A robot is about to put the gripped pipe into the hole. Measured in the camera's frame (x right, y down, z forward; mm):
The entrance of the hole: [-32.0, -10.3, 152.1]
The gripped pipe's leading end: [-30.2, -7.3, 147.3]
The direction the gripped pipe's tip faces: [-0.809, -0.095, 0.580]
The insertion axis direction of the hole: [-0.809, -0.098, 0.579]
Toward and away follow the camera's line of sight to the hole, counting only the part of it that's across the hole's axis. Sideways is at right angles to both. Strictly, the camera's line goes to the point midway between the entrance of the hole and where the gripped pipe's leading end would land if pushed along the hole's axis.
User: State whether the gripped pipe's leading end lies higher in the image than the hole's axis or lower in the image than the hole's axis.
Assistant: lower
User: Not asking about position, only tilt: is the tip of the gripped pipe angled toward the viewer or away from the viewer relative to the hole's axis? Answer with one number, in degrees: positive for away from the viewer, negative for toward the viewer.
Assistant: 0
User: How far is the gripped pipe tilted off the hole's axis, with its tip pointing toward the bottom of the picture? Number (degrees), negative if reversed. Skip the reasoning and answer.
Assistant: 0
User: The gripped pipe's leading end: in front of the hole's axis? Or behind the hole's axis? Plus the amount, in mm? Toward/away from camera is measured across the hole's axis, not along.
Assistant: in front, 2.7 mm
